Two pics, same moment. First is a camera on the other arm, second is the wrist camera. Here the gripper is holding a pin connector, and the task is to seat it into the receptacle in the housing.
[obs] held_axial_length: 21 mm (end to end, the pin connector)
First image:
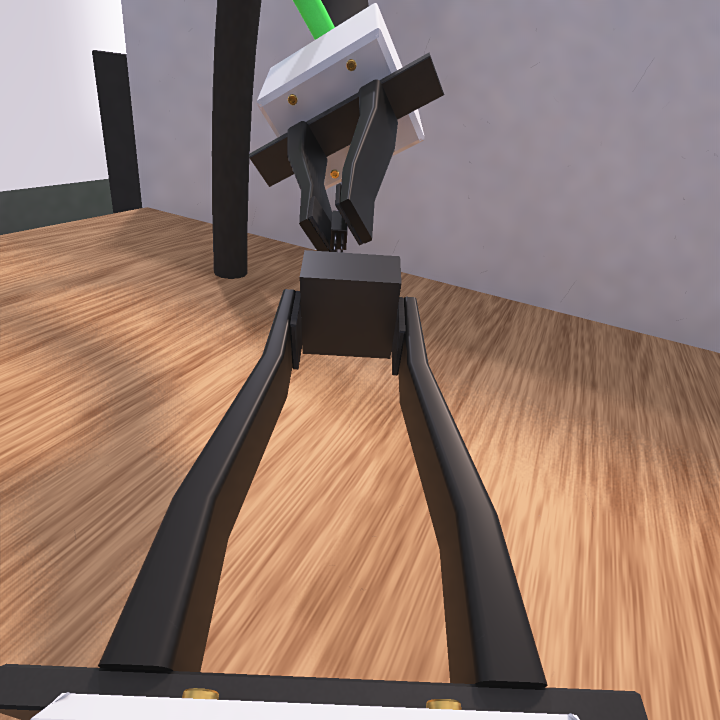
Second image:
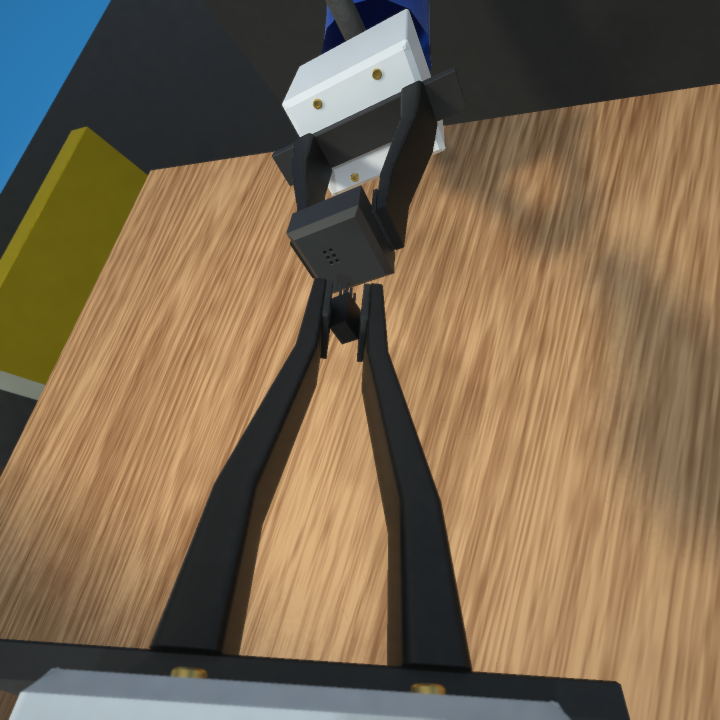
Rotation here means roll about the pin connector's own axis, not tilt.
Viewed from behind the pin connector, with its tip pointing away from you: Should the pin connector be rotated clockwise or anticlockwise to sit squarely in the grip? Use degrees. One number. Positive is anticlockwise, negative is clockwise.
-32
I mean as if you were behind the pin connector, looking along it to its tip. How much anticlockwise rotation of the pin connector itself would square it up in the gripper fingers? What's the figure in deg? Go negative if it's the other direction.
-32
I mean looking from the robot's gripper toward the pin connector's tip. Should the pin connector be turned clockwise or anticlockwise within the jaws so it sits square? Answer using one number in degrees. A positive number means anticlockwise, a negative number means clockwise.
-32
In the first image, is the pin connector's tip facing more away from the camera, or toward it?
toward
